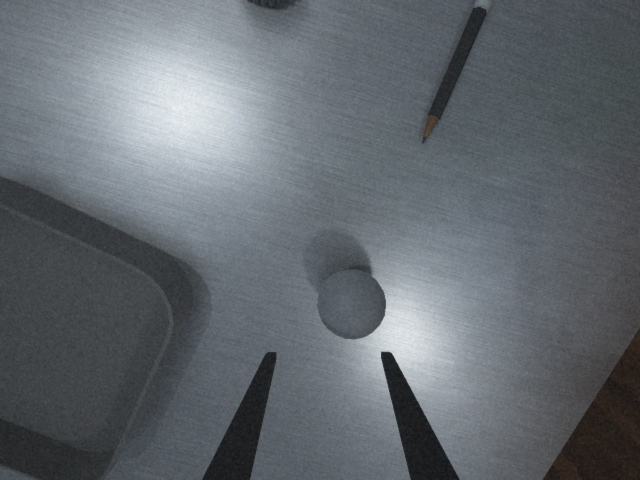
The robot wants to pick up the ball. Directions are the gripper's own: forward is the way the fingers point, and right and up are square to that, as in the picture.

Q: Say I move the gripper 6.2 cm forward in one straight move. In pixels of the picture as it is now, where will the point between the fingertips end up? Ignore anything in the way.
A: [327, 302]

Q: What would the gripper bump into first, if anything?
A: The ball
